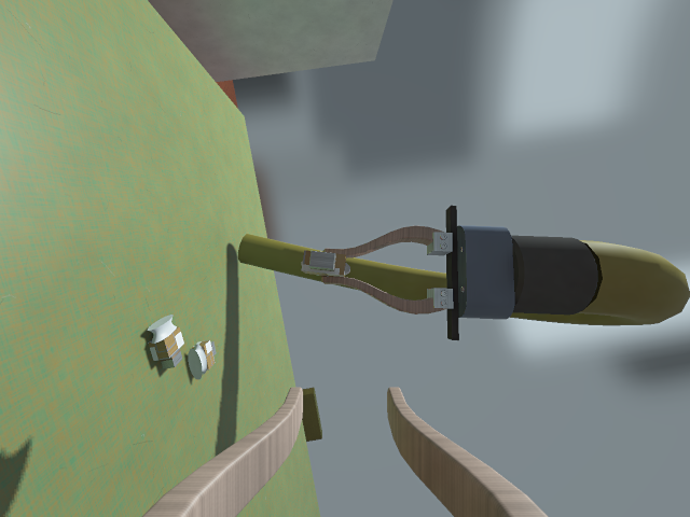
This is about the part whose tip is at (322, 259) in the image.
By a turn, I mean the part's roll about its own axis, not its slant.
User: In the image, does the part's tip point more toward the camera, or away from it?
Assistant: toward
